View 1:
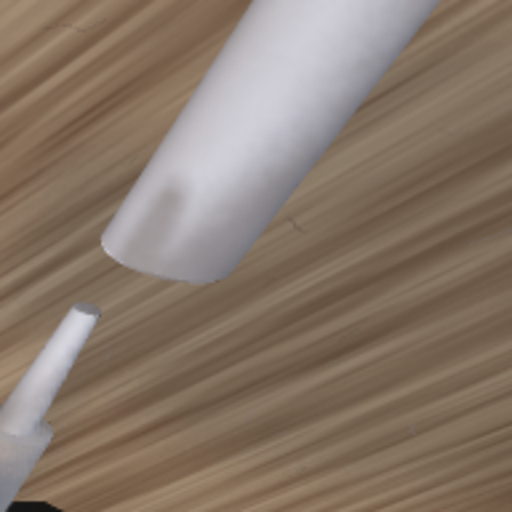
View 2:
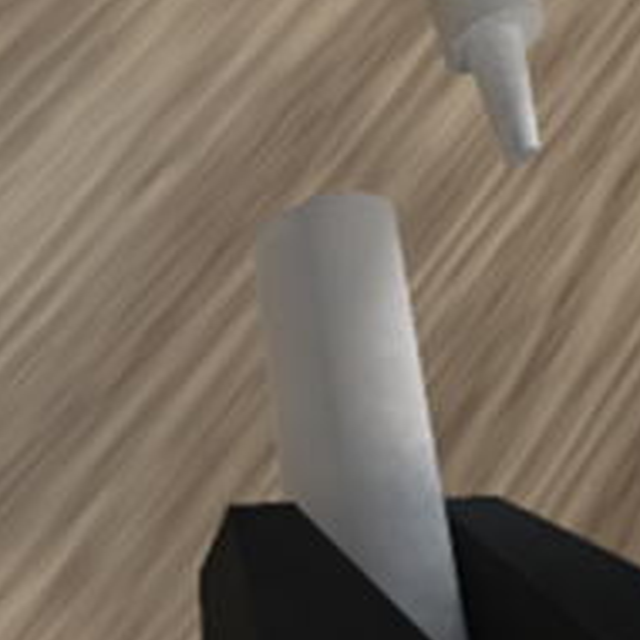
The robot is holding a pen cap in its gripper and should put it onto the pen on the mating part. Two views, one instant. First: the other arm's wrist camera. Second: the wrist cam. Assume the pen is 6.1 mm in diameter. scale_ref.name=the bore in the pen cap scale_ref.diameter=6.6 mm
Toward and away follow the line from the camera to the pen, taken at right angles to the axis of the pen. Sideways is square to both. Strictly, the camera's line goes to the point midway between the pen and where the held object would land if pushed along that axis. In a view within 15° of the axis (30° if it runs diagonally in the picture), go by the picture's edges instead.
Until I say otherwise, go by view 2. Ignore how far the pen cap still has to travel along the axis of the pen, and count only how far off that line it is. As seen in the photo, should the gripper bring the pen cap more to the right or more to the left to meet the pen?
It should bring it more to the right.
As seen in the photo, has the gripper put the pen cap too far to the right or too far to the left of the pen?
It has put it too far to the left.
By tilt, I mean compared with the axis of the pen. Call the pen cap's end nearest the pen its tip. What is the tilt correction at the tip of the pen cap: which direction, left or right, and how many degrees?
Left, 2°
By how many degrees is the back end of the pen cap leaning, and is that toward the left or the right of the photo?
2°, toward the left.
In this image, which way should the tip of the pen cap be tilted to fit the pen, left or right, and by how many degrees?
Left, 2 degrees
